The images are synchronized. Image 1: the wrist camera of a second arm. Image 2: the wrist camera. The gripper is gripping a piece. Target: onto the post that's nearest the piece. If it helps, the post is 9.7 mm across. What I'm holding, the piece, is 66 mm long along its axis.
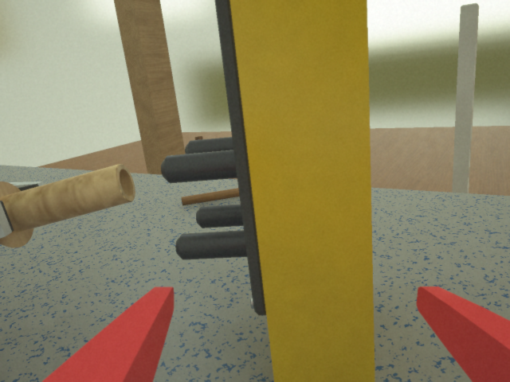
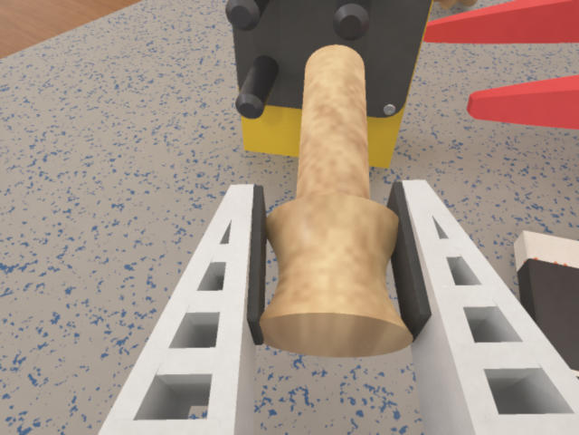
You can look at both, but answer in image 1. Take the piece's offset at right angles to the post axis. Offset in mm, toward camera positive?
-3.1 mm
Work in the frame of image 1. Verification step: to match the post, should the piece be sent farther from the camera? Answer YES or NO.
NO
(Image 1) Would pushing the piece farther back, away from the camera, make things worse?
Yes
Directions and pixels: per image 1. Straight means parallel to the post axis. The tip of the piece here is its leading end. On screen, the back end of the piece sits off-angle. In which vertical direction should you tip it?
Up
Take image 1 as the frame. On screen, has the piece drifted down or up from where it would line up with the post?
Down
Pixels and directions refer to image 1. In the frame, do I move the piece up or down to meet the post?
up
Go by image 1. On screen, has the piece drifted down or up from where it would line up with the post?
Down
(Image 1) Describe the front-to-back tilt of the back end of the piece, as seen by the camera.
Leaning toward the camera
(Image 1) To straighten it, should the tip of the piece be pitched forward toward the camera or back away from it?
The tip should be pitched forward toward the camera.
